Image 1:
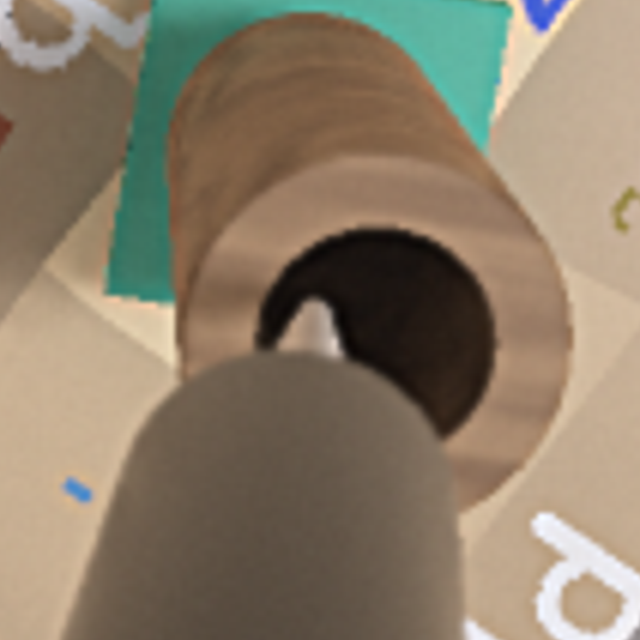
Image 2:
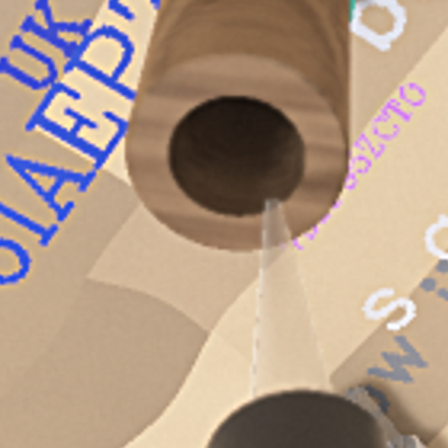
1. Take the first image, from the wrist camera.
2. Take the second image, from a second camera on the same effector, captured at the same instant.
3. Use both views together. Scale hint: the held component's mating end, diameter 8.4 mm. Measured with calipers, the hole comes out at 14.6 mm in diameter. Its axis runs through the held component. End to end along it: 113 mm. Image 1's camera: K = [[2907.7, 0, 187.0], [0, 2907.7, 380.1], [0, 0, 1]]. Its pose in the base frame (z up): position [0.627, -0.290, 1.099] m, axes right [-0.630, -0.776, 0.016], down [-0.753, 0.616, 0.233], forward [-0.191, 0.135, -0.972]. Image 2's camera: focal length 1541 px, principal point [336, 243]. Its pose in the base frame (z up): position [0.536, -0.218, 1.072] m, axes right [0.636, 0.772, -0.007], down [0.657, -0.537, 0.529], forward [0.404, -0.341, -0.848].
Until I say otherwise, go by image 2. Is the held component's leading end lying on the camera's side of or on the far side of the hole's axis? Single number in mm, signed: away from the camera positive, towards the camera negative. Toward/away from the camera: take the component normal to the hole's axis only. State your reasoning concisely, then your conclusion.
Image 2: tip at [273, 205], hole at [236, 157]
Image 1: tip at [314, 314], hole at [375, 346]
Let g be the gap along the axis, d the offset away from image 2's camera, and s the offset to the right in image 2
s ≈ 4.3 mm
In image 2 it looks 4.4 mm out along the axis: 0.49 g + 0.87 d - 0.02 s = 4.4
In image 1 it looks -2.9 mm out along the axis: 0.24 g - 0.86 d - 0.44 s = -2.9
Solving: g = 4.7 mm, d = 2.5 mm
Final answer: 2.5
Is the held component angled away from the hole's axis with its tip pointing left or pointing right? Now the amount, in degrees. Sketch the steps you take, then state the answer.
Tip at [273, 205]
30 mm back along its center line: [289, 379]
If it were straight, that would be at [258, 381]
The difference has a component of 30.0 px right
At about 11.52 px/mm, that's 30.0 / 11.52 = 2.6 mm
Its rear end leans asin(2.6 / 30) = 5° that way, so its tip points left
Final answer: 5 degrees left
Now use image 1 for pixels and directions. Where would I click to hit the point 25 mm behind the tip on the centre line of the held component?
[299, 422]
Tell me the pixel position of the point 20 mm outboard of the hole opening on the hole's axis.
[405, 429]
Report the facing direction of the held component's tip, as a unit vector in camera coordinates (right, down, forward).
[0.07, -0.24, 0.97]
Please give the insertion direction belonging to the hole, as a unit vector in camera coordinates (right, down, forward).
[-0.02, -0.23, 0.97]
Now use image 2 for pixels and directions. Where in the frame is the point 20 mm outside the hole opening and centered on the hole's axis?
[223, 260]
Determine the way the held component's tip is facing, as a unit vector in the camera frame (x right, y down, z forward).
[-0.08, -0.52, 0.85]
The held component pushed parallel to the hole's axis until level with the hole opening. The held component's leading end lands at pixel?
[275, 182]
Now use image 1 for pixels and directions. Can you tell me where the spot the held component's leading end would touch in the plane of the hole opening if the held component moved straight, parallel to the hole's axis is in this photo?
[309, 297]
